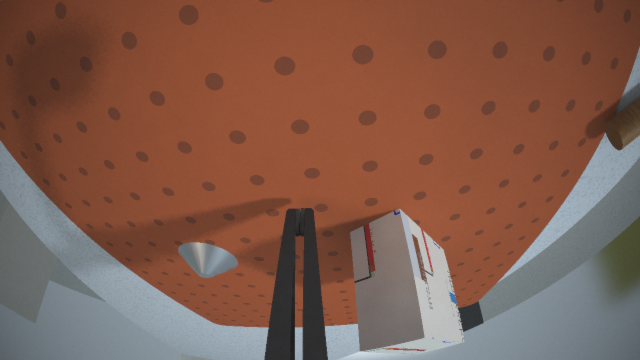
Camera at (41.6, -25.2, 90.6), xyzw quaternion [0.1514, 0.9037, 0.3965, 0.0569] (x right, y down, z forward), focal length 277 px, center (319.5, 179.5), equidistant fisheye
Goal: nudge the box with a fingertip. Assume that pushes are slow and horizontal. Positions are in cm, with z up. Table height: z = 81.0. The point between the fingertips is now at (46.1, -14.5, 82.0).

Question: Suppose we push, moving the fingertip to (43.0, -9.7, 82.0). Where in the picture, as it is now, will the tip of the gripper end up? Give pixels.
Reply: (375, 242)

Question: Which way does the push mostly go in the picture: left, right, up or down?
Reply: right

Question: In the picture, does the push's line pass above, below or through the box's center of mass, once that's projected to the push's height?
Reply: Through it

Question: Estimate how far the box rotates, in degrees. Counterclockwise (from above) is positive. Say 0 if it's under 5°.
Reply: 0

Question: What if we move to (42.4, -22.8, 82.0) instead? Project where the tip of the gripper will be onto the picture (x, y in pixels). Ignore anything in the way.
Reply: (315, 30)
